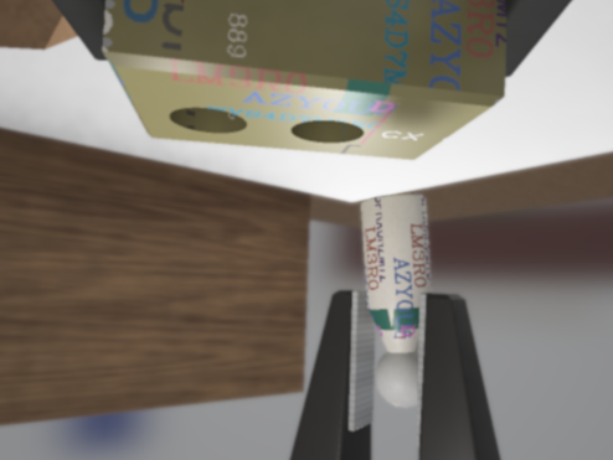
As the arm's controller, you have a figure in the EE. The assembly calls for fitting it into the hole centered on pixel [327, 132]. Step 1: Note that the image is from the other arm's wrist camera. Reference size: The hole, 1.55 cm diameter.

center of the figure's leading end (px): [392, 199]
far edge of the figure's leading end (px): [390, 204]
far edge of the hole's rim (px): [329, 143]
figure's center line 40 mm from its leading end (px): [404, 380]
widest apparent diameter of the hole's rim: 73 px
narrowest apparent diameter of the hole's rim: 23 px
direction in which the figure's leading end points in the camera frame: [-0.05, -1.00, 0.07]
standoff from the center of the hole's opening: 12 mm
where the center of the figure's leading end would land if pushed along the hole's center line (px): [394, 144]
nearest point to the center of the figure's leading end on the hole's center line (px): [325, 190]
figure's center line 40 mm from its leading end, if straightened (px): [387, 380]
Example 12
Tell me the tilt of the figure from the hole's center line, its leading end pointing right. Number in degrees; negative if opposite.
-5
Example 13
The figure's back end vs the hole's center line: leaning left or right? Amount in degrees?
right, 5°
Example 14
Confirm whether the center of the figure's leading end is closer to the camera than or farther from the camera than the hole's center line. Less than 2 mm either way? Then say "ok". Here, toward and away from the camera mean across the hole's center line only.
farther
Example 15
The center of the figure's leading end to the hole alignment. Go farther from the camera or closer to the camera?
closer
